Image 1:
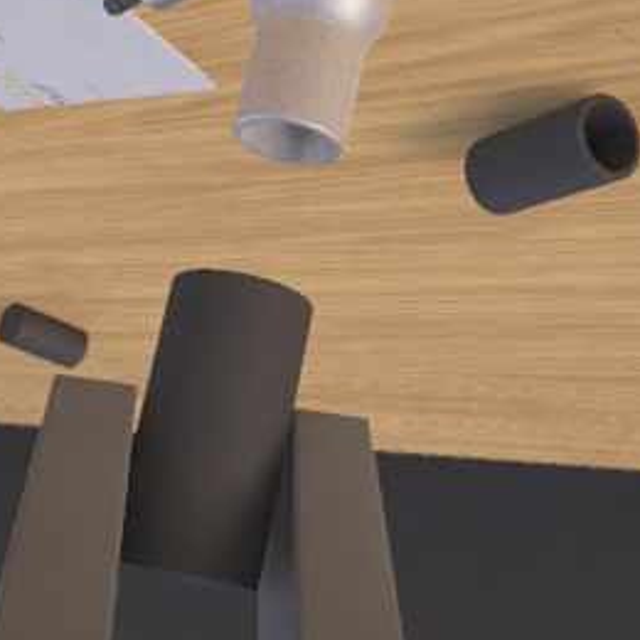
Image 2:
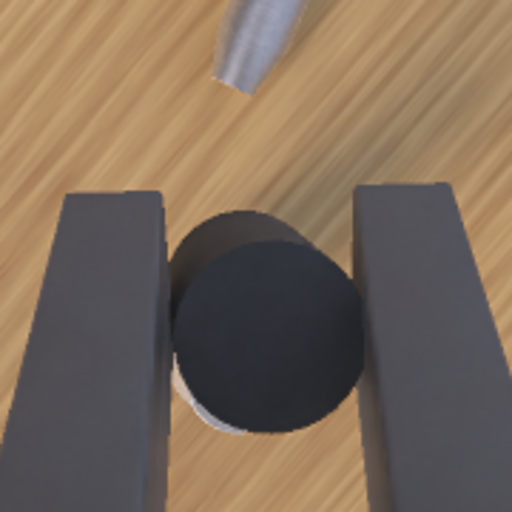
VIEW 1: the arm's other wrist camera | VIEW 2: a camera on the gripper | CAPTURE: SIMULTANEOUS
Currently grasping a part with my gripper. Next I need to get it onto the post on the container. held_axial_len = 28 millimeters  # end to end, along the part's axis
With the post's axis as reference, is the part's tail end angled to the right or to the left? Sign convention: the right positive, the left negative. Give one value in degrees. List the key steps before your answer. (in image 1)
Leading end at [243, 293]
20 mm back along its center line: [200, 490]
If it were straight, that would be at [198, 490]
The difference has a component of 1.6 px to the right
At about 10.51 px/mm, that's 1.6 / 10.51 = 0.2 mm
Its tail end leans asin(0.2 / 20) = 1° that way, so its leading end points to the left
Answer: 1
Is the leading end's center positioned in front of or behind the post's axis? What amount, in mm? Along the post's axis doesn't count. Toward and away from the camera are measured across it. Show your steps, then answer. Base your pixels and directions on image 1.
Image 1: leading end at [243, 293], post at [287, 143]
Image 2: leading end at [242, 287], post at [239, 382]
Let g be the gap along the axis, d the offset away from image 1's camera, and s the offset to the right in image 1
s ≈ -1.0 mm
In image 1 it looks 15.6 mm out along the axis: 0.92 g + 0.4 d = 15.6
In image 2 it looks -8.1 mm out along the axis: 0.22 g - 0.95 d - 0.22 s = -8.1
Solving: g = 11.9 mm, d = 11.5 mm
Answer: 11.5 mm behind
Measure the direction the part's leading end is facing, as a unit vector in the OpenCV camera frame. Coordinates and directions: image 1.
[0.18, -0.93, 0.32]
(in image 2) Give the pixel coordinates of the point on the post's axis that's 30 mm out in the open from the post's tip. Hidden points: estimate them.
[269, 457]
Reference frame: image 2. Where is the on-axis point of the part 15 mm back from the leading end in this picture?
[256, 311]
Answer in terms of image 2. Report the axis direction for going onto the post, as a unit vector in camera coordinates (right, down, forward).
[-0.11, -0.14, 0.98]
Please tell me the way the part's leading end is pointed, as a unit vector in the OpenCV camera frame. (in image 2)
[-0.11, -0.13, 0.99]
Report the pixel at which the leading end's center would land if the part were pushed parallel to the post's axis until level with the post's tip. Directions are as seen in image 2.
[232, 271]
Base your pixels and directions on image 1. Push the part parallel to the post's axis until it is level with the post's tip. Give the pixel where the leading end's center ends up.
[267, 183]
